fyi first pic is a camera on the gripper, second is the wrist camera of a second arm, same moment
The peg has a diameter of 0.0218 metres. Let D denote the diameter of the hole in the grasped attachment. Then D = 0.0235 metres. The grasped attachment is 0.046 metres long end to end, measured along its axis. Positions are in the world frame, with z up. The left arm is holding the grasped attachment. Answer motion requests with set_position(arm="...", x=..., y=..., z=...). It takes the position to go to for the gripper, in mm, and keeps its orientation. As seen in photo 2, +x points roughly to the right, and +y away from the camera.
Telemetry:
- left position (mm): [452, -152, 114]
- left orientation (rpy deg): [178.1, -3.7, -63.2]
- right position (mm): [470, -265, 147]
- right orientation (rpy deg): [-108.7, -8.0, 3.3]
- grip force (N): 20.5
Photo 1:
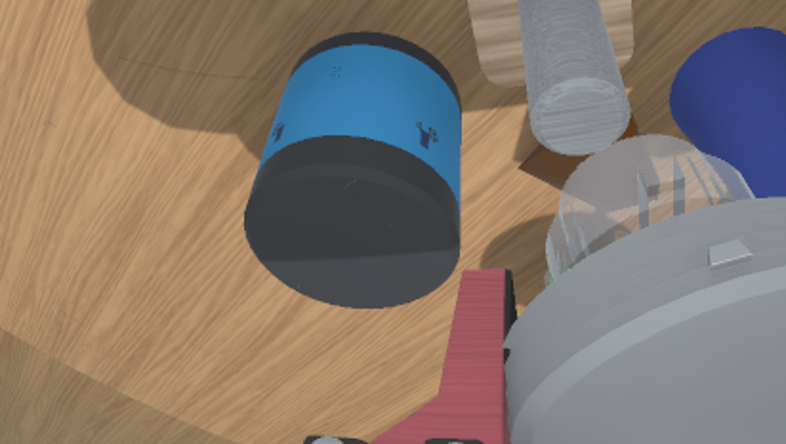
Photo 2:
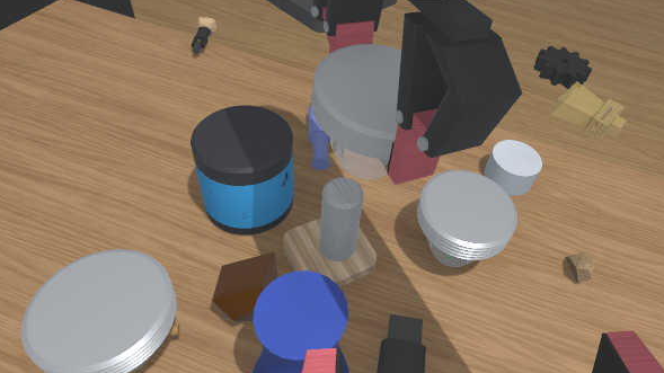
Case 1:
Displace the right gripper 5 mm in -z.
set_position(arm="right", x=470, y=-265, z=142)
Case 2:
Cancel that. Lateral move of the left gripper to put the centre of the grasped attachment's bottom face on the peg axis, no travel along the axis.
set_position(arm="left", x=443, y=-150, z=114)
